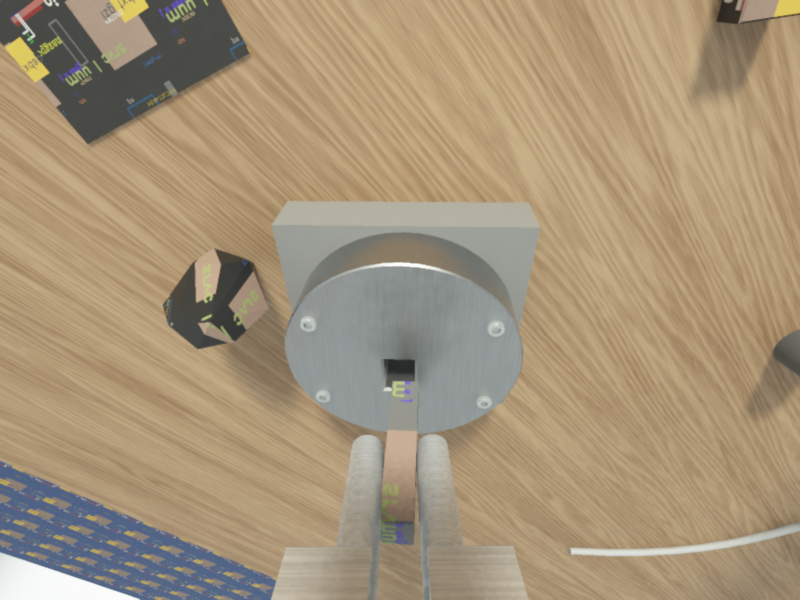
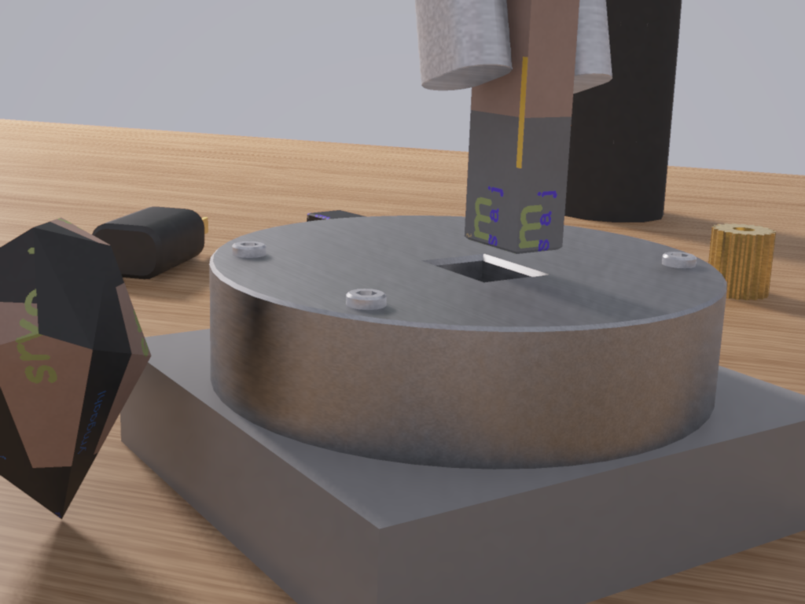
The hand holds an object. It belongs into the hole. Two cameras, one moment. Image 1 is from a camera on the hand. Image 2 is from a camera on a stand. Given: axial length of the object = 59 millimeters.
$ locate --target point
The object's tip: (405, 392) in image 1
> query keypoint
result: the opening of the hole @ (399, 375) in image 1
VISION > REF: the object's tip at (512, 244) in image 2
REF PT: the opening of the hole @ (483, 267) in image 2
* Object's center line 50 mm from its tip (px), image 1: (398, 506)
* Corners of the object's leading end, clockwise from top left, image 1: (394, 380), (417, 381), (417, 403), (394, 403)
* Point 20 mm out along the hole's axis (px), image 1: (396, 413)
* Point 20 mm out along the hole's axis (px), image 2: (489, 165)
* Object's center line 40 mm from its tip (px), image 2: (524, 32)
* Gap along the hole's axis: 5.3 mm
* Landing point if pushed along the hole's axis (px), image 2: (510, 271)
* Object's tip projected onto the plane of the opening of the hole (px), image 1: (406, 383)

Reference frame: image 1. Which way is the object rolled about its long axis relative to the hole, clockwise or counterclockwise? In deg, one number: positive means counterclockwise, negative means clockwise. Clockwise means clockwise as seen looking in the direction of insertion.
0.0

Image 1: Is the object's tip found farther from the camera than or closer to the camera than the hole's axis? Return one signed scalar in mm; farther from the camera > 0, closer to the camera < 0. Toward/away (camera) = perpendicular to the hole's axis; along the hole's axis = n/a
4.6

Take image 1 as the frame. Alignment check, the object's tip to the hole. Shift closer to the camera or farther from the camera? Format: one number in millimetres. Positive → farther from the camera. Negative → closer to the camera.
-4.6

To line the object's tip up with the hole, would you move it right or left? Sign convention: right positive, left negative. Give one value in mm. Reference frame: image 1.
-3.2
